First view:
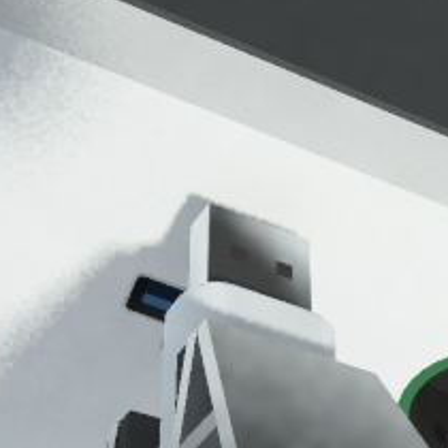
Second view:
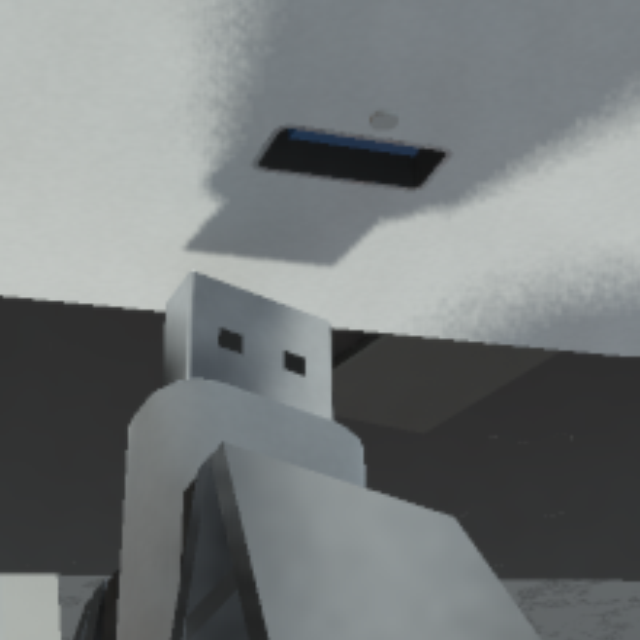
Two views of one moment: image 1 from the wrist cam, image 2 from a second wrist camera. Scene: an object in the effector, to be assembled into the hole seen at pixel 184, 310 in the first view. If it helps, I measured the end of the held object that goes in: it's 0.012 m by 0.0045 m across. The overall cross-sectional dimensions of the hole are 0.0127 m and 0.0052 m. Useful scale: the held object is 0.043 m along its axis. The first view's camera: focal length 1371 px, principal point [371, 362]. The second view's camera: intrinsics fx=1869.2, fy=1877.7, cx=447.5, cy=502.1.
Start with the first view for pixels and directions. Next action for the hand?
Tilt the object's rear end 7.5° left and 13.9° toward the camera, pivoting on its tip. Twist it 7.9° counterclockwise, as seen from its rear end. Shift the object 5.5 mm left and 15.1 mm away from the camera. Then push it straight in.
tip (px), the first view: [250, 232]
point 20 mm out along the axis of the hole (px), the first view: [159, 428]
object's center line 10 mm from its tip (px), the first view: [251, 307]
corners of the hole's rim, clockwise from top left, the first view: [138, 273], [245, 312], [229, 345], [124, 307]
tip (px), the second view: [249, 311]
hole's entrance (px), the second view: [352, 158]
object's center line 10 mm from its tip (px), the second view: [248, 414]
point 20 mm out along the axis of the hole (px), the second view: [384, 419]
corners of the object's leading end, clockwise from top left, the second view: [191, 267], [332, 319], [303, 353], [164, 303]
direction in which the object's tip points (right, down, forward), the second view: [-0.05, -0.81, 0.58]
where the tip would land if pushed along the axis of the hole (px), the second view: [244, 262]
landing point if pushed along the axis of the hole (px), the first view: [254, 210]
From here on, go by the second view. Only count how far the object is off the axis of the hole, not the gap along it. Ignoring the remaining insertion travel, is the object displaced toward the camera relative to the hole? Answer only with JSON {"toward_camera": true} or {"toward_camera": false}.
{"toward_camera": false}
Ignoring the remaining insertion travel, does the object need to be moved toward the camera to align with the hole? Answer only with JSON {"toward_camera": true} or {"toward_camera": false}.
{"toward_camera": true}
